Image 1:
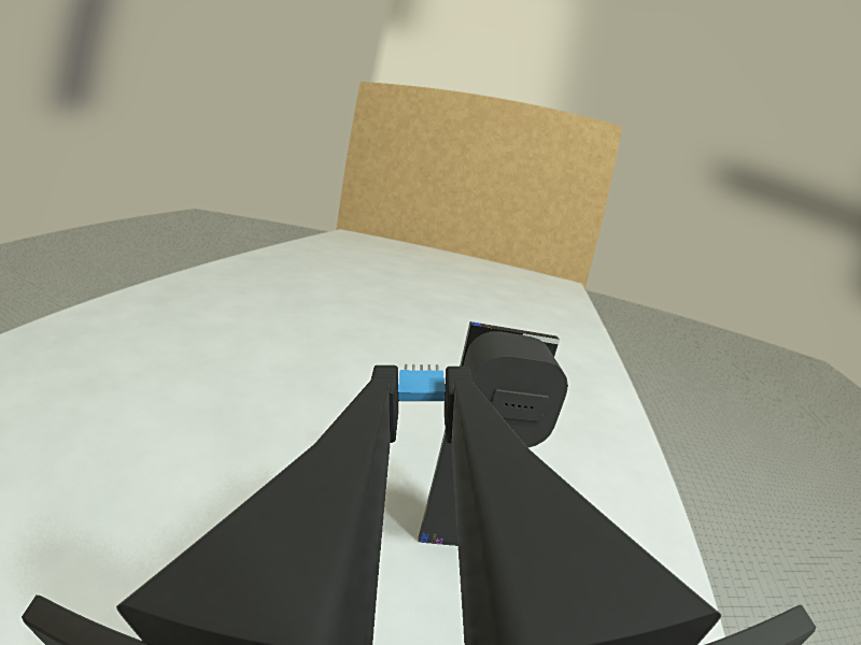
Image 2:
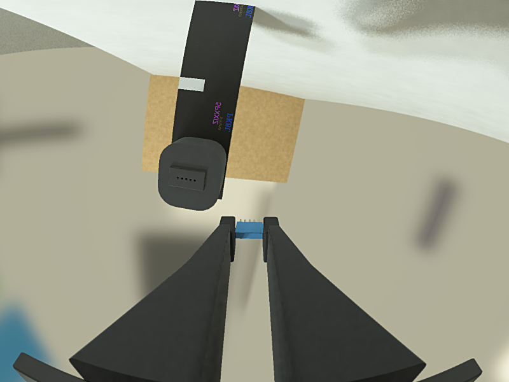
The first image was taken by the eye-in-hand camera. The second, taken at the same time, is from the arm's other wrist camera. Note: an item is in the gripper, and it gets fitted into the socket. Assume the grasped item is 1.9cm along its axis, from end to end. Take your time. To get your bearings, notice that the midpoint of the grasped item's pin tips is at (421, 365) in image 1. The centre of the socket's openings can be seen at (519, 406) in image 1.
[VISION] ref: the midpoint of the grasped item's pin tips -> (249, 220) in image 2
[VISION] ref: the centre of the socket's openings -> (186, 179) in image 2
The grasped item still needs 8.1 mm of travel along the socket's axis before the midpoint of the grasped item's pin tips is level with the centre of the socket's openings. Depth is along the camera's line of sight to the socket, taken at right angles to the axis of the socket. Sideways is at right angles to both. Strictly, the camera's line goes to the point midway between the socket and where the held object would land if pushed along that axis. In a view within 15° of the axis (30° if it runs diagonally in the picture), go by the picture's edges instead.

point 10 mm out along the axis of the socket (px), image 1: (524, 421)
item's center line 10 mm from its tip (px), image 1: (421, 381)
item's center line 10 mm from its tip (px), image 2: (249, 227)
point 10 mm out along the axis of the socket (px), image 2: (181, 184)
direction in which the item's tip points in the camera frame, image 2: [0.00, -0.30, 0.95]
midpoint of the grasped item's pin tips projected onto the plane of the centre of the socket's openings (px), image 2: (249, 213)
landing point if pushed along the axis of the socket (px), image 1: (421, 355)
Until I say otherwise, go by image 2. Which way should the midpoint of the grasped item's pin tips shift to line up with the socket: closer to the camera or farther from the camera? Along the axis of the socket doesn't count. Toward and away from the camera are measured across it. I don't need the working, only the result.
closer
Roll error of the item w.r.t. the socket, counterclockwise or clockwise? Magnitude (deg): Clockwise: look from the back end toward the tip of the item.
9° counterclockwise
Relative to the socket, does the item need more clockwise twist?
Yes.
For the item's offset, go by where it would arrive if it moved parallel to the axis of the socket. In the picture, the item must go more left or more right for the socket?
More left
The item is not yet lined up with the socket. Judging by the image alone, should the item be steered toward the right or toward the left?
Toward the left
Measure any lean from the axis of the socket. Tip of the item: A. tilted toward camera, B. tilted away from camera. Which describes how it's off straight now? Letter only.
B
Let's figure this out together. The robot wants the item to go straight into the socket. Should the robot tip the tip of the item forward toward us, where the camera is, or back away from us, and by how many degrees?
Forward toward us, 2 degrees.
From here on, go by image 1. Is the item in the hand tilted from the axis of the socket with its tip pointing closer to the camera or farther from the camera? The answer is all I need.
closer
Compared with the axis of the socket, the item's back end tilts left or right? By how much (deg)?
0°
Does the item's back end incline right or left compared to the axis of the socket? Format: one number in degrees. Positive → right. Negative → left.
0
